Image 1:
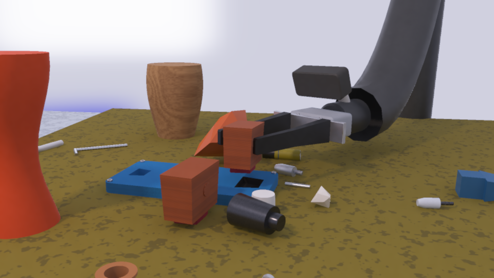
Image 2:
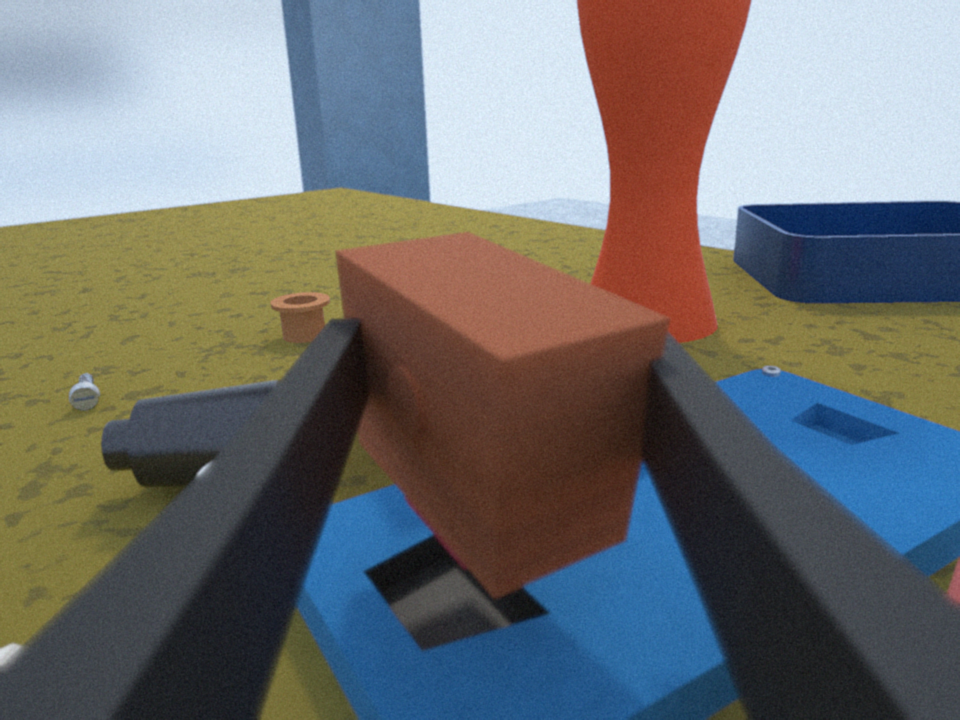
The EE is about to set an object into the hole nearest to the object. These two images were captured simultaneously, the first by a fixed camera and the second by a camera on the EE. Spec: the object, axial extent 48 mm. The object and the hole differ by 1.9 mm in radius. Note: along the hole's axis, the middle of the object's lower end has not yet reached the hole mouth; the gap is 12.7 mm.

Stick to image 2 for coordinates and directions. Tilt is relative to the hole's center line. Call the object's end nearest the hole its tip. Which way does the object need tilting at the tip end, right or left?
Right

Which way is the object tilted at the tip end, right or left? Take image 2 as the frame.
Left

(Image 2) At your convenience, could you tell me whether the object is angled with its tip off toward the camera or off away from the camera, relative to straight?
Away

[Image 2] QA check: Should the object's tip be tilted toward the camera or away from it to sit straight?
The tip should be tilted 4° toward the camera.

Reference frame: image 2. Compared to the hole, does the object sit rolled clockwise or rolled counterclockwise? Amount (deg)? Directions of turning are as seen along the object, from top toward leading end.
0°

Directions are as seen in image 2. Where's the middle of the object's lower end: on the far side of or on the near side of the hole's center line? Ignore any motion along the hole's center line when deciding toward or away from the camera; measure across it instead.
Far side
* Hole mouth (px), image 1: [250, 182]
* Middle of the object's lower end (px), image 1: [243, 170]
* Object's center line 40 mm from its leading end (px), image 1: [244, 132]
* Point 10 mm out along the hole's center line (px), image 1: [250, 173]
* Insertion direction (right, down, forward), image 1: [-0.01, 0.97, 0.24]
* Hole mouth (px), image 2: [446, 584]
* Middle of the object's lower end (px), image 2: [478, 518]
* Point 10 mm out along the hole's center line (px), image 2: [444, 541]
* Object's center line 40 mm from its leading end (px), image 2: [480, 327]
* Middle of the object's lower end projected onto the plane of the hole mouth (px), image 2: [480, 573]
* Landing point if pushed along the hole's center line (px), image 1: [243, 181]

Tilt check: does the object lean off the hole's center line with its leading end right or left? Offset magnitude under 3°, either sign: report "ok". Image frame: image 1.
ok
